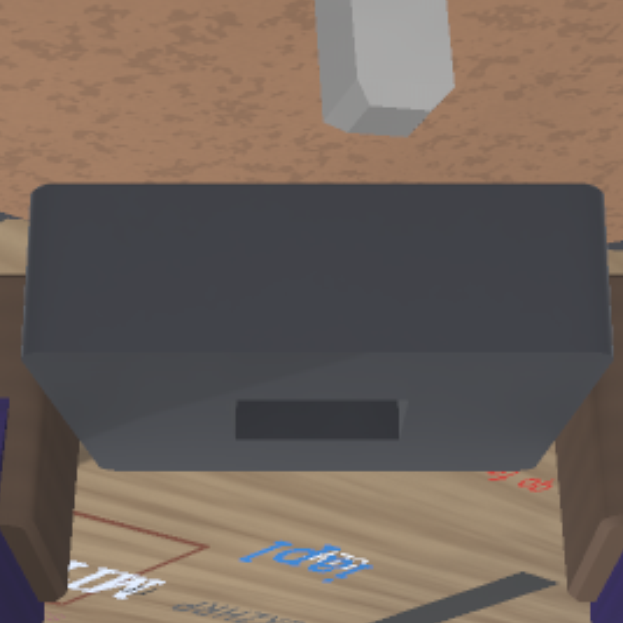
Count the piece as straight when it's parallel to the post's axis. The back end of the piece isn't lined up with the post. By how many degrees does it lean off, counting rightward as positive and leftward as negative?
-4°
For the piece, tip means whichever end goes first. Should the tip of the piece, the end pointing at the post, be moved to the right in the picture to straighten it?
No
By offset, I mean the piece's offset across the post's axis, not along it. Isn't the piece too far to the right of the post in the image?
No
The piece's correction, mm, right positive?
5.8 mm
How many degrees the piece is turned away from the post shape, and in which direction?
19° counterclockwise
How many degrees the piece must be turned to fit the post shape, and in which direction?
19° clockwise
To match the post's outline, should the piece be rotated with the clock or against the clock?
with
